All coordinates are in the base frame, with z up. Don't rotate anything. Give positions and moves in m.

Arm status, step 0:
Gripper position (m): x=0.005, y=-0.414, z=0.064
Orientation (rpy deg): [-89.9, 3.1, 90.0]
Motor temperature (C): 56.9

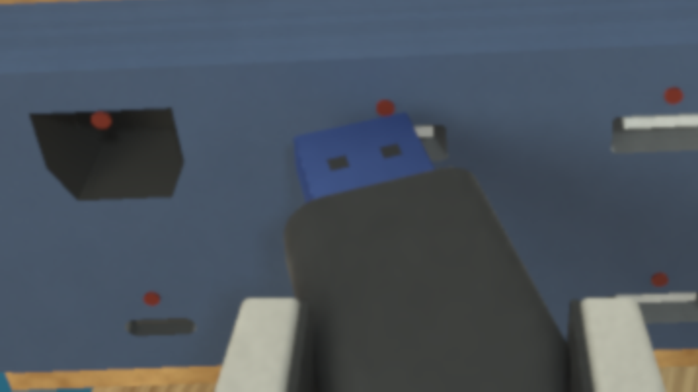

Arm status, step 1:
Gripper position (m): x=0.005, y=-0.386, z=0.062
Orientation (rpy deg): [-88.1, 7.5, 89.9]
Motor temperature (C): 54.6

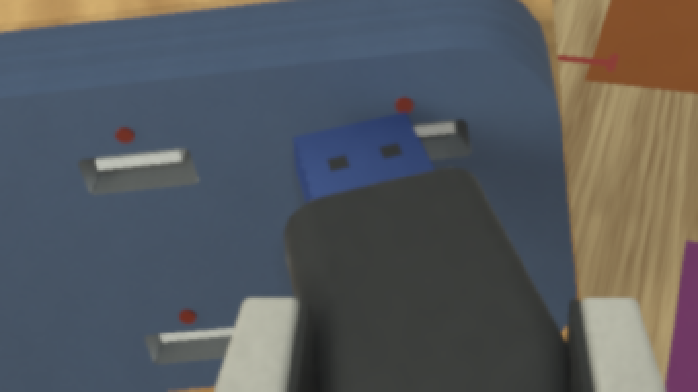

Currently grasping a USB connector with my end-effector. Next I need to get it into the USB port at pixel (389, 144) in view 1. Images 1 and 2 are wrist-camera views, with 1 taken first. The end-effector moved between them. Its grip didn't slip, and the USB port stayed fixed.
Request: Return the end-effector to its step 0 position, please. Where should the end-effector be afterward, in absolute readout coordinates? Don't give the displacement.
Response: x=0.005, y=-0.414, z=0.064
